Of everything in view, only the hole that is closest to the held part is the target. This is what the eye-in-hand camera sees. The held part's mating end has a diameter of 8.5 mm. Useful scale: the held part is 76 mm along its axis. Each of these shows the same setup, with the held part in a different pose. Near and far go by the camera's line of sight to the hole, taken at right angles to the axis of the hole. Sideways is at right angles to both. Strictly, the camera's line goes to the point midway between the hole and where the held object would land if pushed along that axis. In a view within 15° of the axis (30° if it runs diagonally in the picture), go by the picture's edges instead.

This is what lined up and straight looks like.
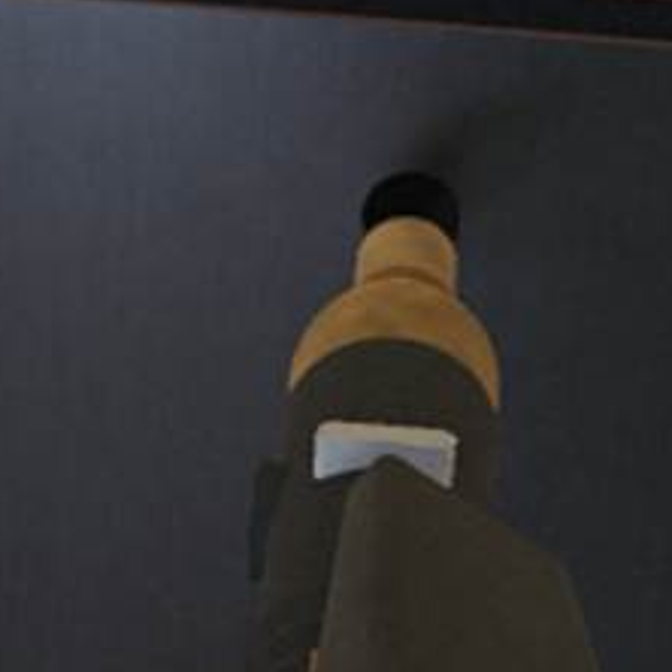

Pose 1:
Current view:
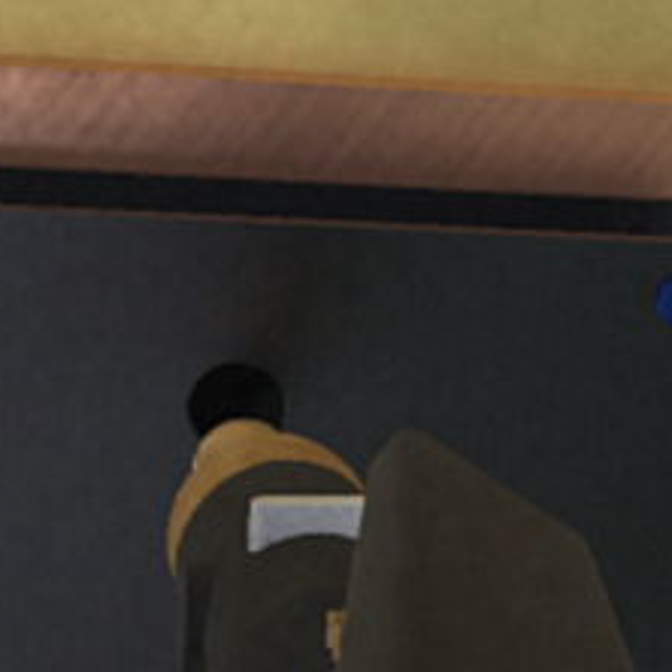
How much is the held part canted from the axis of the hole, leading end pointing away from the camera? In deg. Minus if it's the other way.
9.0
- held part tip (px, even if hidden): [241, 464]
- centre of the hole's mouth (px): [236, 409]
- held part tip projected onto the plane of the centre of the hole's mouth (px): [243, 420]

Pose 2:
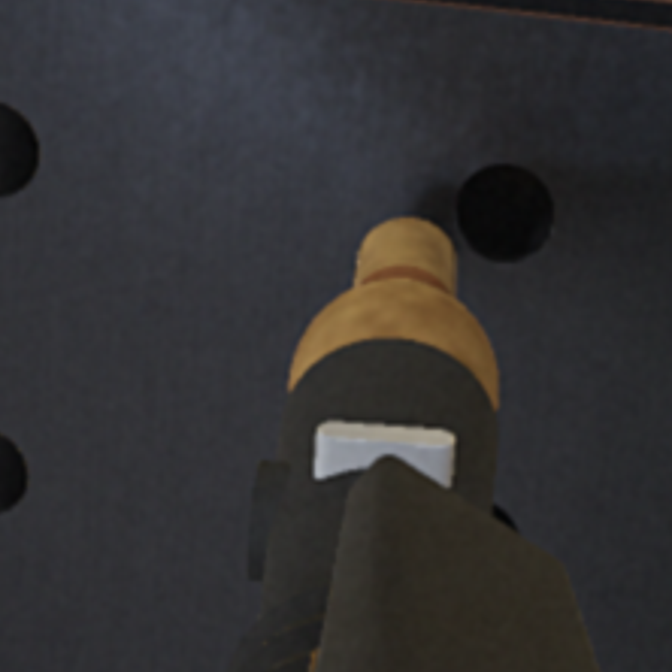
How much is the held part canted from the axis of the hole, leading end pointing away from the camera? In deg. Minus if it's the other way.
-2.5
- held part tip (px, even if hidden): [407, 258]
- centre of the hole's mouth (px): [504, 213]
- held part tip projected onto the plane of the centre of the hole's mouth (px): [423, 233]

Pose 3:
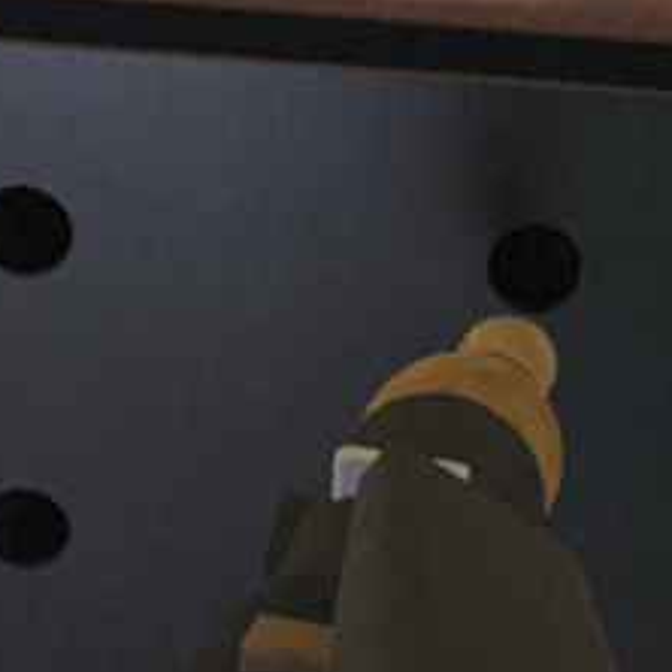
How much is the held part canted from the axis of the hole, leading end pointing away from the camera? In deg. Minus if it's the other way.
9.2
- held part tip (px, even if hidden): [510, 358]
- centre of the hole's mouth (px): [535, 269]
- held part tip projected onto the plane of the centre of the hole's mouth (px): [506, 287]
